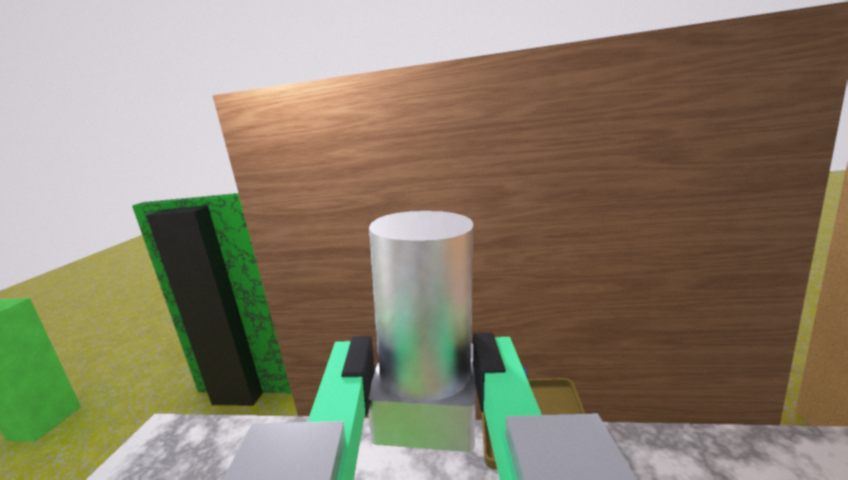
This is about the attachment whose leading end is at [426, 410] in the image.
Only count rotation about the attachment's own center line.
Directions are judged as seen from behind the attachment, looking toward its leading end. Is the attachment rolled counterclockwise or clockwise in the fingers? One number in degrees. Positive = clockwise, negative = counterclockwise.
7

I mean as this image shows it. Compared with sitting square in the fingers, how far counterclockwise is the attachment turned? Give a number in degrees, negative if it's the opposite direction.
-7

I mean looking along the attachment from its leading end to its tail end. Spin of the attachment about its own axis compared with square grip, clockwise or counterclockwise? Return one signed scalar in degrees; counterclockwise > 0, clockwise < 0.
7

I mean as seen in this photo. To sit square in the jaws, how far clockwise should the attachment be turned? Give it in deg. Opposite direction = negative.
-7
